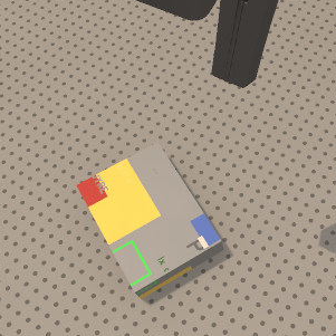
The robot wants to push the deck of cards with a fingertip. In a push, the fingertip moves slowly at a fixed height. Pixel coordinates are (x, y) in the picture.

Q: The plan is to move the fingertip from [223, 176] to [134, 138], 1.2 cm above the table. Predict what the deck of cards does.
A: It slides, and turns counterclockwise by about 10° (seen from above).
